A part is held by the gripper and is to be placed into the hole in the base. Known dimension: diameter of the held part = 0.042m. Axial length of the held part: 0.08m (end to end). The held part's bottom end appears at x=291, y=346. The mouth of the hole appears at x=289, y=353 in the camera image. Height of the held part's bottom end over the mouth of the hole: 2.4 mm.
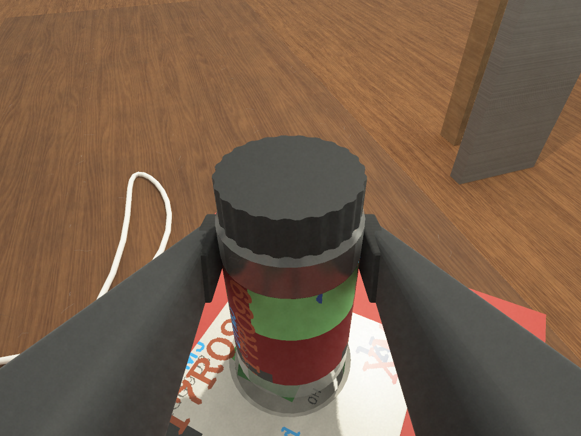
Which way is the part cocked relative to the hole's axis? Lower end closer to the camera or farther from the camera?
Closer
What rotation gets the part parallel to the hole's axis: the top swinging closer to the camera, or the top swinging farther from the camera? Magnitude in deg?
Closer, 3 deg
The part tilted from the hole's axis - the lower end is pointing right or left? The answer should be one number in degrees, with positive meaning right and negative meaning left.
0
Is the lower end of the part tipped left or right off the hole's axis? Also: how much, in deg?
0 deg
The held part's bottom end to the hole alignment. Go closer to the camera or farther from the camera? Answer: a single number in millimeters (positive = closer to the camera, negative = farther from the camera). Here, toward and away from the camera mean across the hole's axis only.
2
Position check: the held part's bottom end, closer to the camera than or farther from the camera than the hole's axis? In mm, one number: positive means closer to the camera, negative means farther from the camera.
-2
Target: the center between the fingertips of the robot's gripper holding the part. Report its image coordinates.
x=290, y=235
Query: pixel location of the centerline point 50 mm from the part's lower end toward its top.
x=290, y=254
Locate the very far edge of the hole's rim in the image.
x=289, y=307
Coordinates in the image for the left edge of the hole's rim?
x=234, y=354
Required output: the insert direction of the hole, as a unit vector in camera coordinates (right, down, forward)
[0.00, 0.74, 0.68]
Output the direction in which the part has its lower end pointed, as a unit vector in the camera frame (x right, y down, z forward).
[0.01, 0.77, 0.63]
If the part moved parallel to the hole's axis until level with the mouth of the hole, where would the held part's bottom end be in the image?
x=291, y=350
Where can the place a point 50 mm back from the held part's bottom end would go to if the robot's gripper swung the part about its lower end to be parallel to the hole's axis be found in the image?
x=291, y=261
